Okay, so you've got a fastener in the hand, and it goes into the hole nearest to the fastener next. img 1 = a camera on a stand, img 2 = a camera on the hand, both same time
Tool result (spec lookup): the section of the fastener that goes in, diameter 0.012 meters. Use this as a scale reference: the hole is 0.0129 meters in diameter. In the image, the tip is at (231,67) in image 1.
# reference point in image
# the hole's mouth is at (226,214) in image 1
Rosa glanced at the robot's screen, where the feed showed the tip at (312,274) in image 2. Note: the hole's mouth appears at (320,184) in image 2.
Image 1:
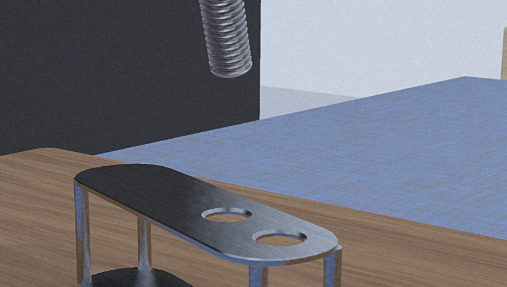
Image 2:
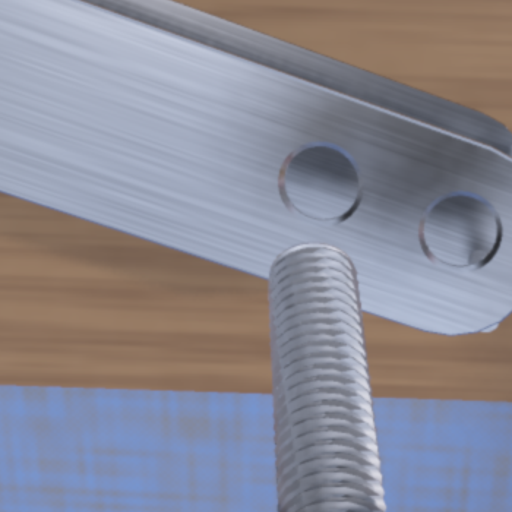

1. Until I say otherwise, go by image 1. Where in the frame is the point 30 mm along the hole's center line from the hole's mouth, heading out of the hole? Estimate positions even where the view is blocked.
(227,112)

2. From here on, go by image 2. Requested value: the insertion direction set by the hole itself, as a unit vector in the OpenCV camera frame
[0.00, -0.39, 0.92]

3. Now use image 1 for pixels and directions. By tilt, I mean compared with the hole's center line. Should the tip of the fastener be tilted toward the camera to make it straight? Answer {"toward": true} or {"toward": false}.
{"toward": true}

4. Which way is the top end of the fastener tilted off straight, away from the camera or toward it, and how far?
Toward the camera, 24 degrees

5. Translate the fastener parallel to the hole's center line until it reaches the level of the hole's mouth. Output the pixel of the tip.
(230,218)

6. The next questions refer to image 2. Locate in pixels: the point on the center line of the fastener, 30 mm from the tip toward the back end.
(326,446)

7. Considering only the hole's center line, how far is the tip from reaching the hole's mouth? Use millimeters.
43.4 mm

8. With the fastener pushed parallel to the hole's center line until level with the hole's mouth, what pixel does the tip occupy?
(341,200)

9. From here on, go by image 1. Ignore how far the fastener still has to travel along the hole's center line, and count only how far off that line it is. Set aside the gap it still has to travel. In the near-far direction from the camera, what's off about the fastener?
It's too near the camera.

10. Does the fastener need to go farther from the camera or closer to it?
Farther from the camera, by 4.3 mm.

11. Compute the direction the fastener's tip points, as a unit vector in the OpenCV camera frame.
[0.11, 0.80, 0.59]

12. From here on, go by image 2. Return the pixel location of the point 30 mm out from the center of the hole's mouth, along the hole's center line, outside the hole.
(298,228)

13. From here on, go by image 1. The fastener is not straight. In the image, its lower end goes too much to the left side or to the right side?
right

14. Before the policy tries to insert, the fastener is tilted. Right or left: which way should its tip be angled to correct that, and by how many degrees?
Left, 8 degrees

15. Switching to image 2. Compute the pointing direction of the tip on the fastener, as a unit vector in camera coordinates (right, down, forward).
[-0.14, -0.73, 0.67]

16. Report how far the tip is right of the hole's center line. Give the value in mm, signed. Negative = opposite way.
3.5

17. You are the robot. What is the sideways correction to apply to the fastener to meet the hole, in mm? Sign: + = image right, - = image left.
-3.5 mm
